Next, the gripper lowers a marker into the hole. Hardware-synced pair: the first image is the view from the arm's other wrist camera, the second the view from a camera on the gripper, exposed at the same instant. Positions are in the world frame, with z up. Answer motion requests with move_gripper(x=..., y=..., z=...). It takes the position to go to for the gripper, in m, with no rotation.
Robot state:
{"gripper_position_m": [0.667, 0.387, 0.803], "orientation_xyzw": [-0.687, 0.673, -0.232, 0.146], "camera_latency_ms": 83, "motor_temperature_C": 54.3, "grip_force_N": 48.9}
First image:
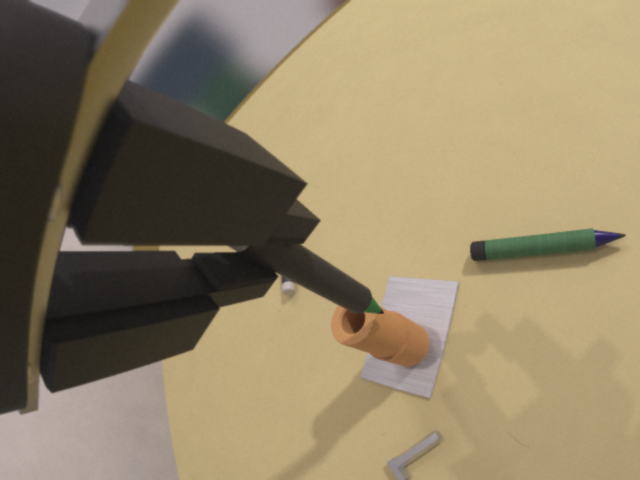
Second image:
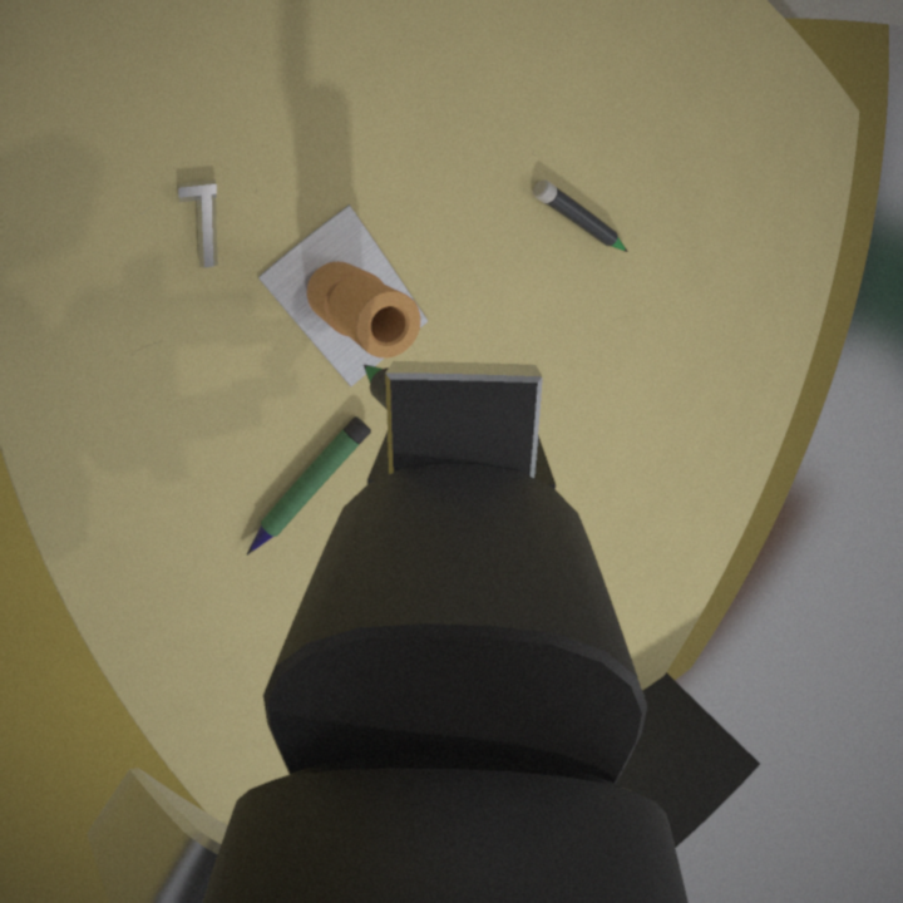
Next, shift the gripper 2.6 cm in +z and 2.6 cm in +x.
move_gripper(x=0.693, y=0.387, z=0.829)
